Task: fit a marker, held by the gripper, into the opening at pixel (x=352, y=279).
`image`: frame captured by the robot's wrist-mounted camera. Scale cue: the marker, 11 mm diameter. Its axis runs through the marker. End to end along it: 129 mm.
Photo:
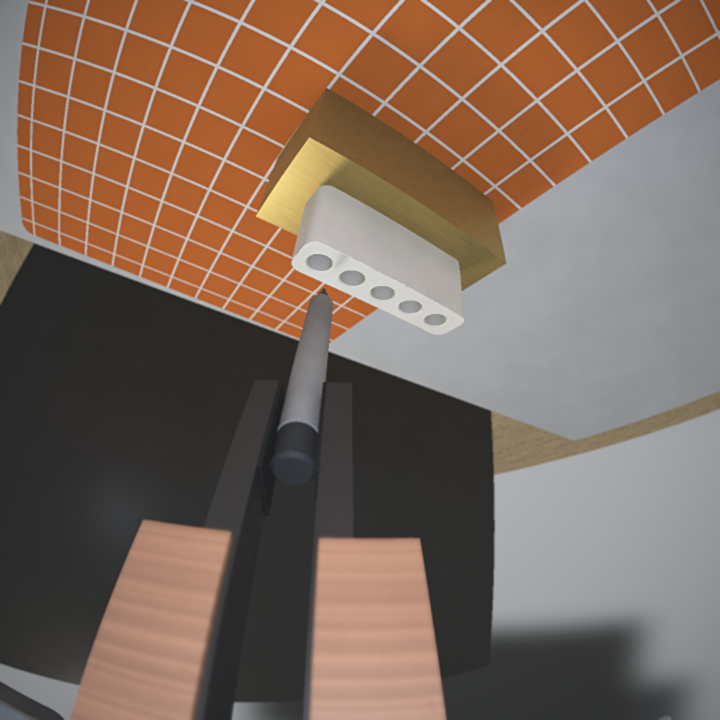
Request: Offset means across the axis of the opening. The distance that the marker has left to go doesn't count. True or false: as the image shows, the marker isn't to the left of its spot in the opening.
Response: False
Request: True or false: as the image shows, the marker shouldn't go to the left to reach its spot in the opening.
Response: True
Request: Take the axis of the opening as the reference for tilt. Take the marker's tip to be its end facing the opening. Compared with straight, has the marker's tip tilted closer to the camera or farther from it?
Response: Farther from the camera.
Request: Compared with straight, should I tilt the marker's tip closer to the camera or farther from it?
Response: Closer to the camera.
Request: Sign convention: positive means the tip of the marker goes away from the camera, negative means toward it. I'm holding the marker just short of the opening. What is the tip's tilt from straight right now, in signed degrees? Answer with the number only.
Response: 34.2
